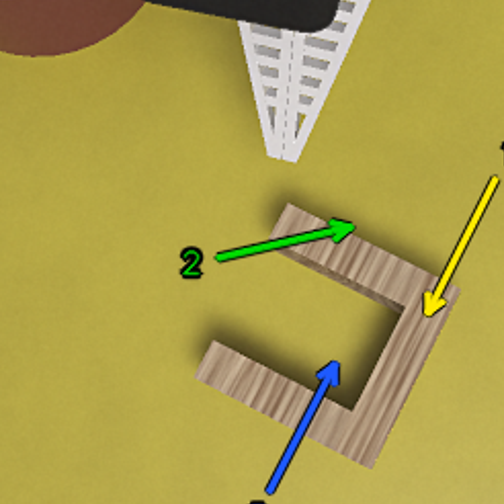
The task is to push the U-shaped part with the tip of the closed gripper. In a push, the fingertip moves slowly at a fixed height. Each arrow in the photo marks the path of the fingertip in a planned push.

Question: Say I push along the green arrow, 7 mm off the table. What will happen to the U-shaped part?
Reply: It slides, and turns clockwise by about 30° (seen from above).

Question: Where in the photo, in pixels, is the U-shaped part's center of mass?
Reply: (345, 344)

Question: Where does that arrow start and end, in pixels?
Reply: From (218, 257) to (349, 227)
